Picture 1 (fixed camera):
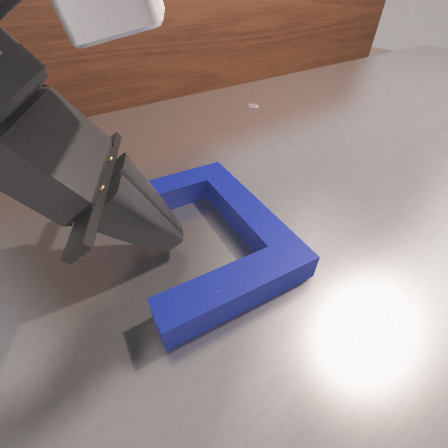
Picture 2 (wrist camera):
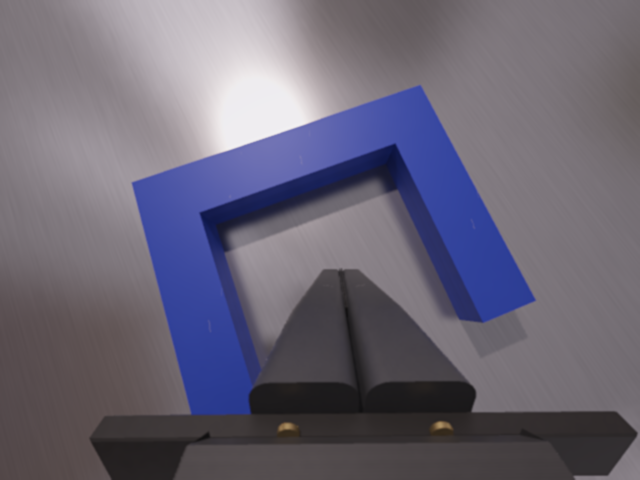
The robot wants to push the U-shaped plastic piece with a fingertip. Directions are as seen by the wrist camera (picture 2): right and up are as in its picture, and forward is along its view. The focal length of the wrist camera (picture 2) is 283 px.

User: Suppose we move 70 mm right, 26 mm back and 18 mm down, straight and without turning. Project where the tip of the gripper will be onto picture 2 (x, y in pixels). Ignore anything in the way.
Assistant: [531, 342]

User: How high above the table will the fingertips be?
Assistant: 32 mm

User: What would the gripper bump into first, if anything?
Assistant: Nothing

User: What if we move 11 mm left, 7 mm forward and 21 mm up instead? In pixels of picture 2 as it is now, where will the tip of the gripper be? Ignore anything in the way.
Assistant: [316, 239]

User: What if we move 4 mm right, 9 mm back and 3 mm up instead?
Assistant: [350, 279]

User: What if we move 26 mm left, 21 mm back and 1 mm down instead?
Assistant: [278, 295]
